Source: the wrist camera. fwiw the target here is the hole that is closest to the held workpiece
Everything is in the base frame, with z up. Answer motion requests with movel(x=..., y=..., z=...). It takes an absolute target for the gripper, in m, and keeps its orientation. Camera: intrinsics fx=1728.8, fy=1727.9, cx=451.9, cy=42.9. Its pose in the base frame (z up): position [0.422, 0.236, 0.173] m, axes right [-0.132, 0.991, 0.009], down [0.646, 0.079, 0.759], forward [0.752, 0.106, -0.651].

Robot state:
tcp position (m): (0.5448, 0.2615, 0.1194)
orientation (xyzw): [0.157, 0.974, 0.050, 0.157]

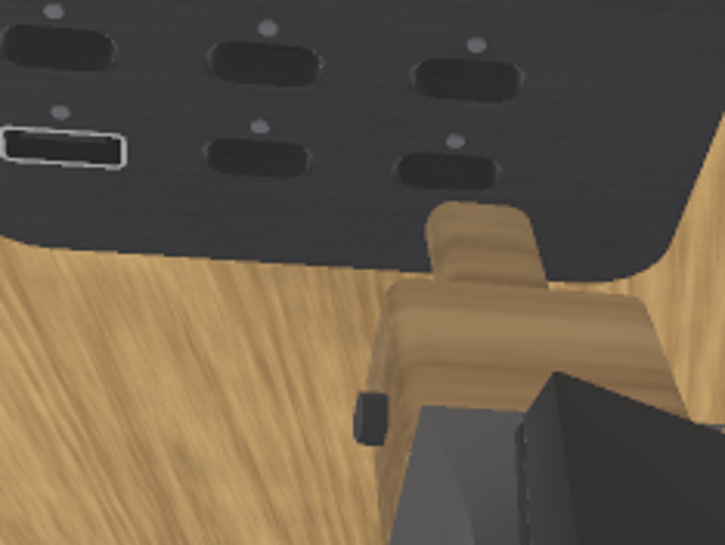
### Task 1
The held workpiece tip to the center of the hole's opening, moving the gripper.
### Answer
movel(x=0.5462, y=0.2610, z=0.1002)

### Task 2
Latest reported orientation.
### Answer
[0.157, 0.974, 0.050, 0.157]
